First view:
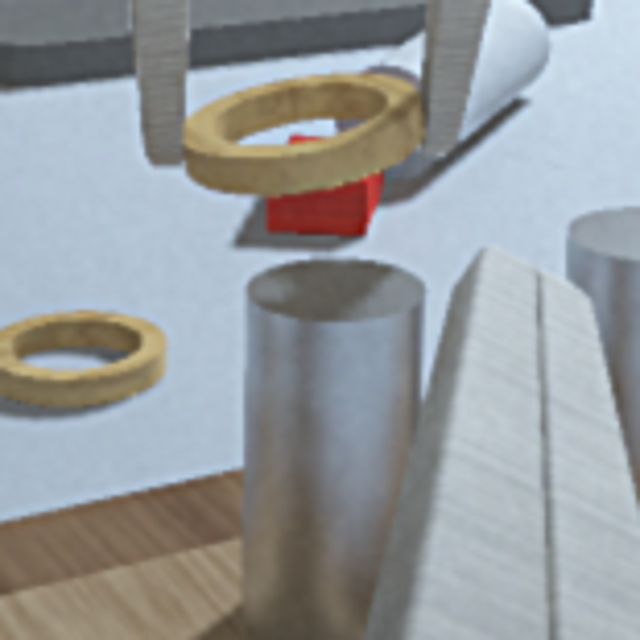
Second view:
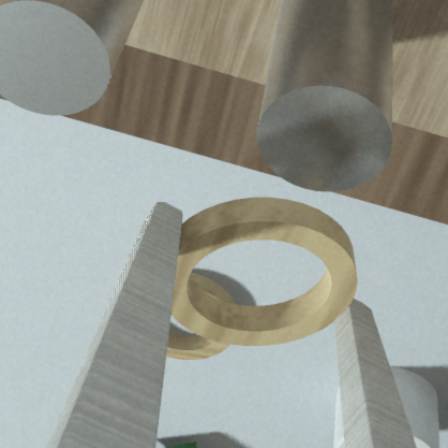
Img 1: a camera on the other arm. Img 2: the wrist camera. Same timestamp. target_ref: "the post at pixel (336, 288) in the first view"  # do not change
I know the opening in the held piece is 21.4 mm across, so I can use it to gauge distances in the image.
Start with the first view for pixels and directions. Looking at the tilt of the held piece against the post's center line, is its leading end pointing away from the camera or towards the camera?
away

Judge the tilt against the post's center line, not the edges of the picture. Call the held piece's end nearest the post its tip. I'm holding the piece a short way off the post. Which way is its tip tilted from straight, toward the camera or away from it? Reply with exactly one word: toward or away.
away

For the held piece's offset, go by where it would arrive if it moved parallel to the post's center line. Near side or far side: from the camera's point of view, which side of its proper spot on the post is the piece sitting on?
Far side

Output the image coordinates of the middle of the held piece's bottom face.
(305, 150)

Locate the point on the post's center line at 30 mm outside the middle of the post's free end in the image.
(342, 30)

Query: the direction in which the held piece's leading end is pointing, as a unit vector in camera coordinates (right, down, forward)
[0.12, 0.97, 0.23]

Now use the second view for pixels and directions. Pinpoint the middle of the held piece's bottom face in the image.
(258, 262)

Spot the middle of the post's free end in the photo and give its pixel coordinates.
(324, 140)

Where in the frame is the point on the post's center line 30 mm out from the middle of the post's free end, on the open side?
(309, 291)

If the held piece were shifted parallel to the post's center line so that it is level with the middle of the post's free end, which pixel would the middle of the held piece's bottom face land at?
(265, 212)

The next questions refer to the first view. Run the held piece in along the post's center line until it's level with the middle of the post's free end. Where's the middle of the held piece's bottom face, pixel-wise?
(303, 237)
